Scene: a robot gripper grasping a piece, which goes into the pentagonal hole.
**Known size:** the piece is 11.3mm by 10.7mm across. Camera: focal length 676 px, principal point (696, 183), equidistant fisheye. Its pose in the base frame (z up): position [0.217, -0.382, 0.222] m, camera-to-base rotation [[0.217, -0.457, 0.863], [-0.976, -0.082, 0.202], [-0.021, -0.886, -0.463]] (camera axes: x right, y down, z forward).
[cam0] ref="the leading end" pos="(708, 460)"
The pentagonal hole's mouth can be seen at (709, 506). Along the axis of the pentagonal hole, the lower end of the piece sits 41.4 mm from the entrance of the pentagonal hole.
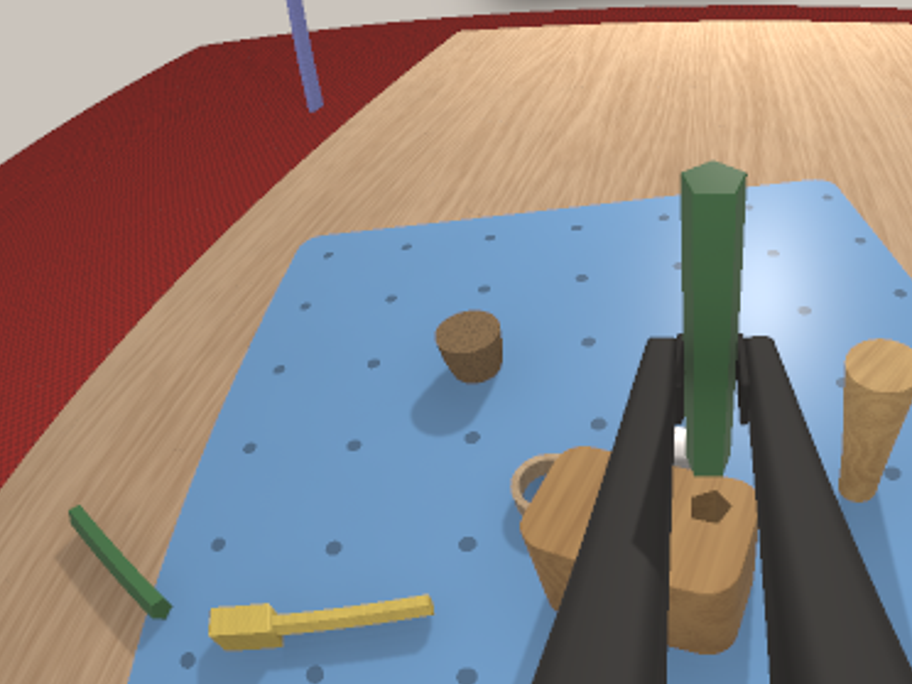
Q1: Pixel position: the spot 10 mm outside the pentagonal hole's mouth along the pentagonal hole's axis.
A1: (709, 488)
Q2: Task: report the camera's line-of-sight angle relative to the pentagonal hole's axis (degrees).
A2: 35
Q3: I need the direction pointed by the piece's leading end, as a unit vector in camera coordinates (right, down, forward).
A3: [0.00, 0.83, 0.55]
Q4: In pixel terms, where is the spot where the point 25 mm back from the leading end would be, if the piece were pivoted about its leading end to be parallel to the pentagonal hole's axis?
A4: (707, 391)
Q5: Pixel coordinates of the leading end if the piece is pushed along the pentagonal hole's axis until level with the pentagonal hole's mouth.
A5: (709, 546)
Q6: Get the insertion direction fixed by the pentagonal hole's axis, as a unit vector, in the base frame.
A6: [0.00, 0.00, -1.00]
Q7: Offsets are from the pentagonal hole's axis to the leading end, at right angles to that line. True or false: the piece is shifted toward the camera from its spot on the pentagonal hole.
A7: True
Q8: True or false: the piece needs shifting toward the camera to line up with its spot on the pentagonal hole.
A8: False
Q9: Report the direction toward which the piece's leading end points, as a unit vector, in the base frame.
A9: [0.10, 0.04, -0.99]
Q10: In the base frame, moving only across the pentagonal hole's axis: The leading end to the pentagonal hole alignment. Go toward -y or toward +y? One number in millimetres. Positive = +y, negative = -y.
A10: 3
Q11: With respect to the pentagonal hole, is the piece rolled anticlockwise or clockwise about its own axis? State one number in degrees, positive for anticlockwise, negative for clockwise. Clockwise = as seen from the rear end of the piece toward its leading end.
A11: 16
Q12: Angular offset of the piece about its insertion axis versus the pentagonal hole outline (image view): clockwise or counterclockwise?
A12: counterclockwise
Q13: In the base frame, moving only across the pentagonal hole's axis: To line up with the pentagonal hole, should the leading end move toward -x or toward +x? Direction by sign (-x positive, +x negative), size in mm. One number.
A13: -14
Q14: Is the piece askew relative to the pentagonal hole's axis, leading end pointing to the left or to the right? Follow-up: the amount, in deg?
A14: 1° left
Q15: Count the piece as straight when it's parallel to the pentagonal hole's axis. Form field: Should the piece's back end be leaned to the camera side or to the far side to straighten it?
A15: The back end should be leaned 6° to the far side.
